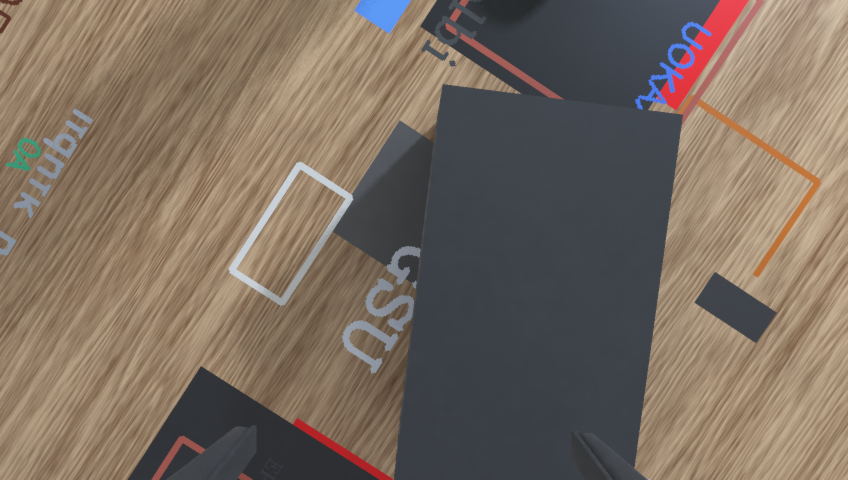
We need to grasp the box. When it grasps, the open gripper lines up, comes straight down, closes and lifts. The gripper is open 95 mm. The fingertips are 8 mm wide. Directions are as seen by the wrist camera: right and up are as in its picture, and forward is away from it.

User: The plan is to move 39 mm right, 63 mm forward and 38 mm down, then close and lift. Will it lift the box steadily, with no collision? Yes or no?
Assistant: No

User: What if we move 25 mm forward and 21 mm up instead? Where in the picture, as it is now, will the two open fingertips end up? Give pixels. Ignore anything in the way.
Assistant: [279, 349] and [551, 355]

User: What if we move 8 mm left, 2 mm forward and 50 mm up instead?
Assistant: [232, 273] and [543, 279]

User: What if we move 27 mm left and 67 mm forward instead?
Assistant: [243, 379] and [465, 384]

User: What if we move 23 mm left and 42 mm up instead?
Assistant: [179, 300] and [493, 306]

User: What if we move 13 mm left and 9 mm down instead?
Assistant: [214, 467] and [529, 473]

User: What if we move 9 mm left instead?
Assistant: [226, 438] and [540, 444]

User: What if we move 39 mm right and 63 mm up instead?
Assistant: [384, 228] and [698, 235]

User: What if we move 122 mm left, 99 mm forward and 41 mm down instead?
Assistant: [71, 446] and [266, 449]
